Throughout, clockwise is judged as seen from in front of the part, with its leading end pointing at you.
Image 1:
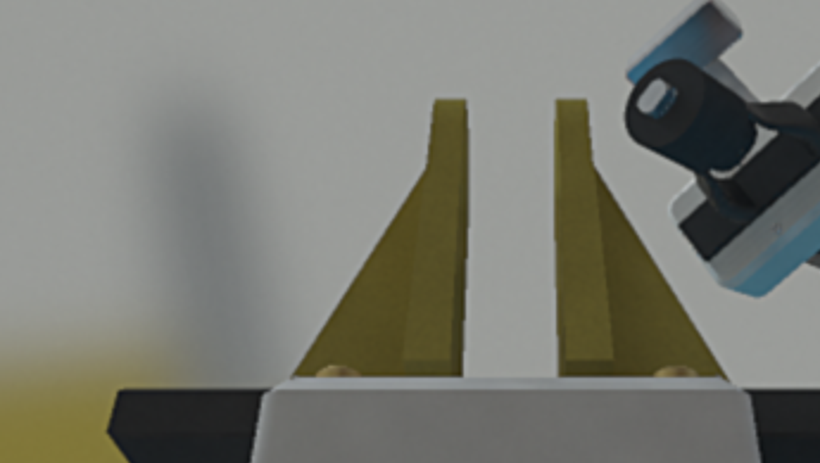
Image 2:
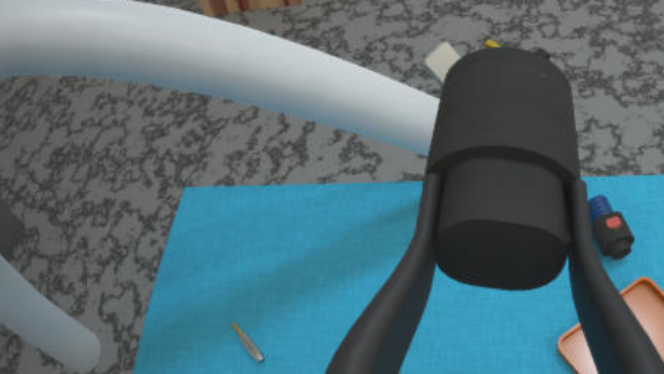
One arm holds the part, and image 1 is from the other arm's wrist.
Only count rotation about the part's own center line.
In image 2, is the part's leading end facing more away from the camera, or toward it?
Away
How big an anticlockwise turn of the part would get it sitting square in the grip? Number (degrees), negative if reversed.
-9.5
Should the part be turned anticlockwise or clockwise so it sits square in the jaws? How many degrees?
Clockwise, 9.5°
